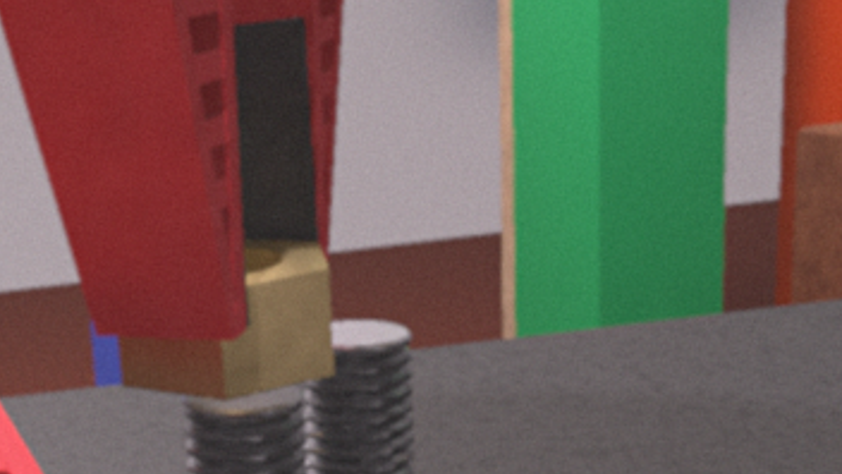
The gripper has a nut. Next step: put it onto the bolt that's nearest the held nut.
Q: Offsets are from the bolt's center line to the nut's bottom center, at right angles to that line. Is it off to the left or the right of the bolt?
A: left

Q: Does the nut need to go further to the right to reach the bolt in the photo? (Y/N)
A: Y

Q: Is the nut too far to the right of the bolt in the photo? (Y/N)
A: N

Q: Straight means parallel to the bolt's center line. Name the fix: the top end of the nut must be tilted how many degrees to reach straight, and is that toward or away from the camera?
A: 2 degrees away from the camera

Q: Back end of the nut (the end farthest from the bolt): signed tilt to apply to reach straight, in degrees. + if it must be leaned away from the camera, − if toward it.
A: 2°
